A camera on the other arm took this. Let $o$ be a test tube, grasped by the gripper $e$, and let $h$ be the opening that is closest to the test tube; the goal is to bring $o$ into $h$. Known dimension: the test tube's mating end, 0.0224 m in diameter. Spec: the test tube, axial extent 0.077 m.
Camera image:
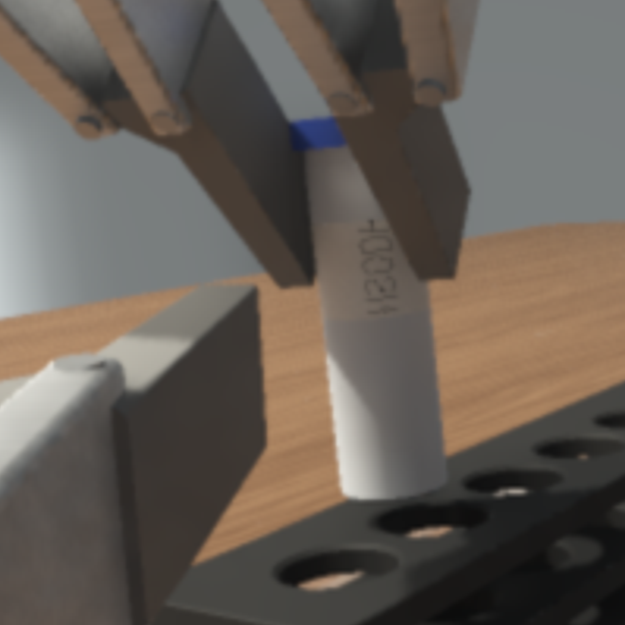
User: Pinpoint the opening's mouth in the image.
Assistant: [434, 517]
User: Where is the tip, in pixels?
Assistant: [395, 488]
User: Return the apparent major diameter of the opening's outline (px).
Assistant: 111 px
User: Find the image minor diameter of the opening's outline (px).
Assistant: 32 px
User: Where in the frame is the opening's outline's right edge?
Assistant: [489, 511]
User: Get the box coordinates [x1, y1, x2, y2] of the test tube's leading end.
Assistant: [347, 475, 442, 502]
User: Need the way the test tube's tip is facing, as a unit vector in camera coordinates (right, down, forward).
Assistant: [0.09, 0.97, 0.21]
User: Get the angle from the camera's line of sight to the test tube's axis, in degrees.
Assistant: 75°
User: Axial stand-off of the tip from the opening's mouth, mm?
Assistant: 6.7 mm
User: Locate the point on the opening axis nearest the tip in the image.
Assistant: [431, 486]
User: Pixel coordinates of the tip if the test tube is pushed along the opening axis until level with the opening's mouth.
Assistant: [398, 518]
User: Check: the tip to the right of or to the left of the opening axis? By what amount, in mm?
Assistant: Left, 7.7 mm
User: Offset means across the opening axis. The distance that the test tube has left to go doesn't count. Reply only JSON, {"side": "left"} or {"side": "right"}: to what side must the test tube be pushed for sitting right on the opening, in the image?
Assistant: {"side": "right"}
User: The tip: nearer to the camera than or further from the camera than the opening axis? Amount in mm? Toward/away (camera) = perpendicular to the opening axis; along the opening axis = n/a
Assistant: Hard to tell from this view: somewhere between 7.0 mm nearer and 3.0 mm further. I'd look again from closer, or from another side.
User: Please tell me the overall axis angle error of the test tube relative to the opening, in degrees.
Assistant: 0°
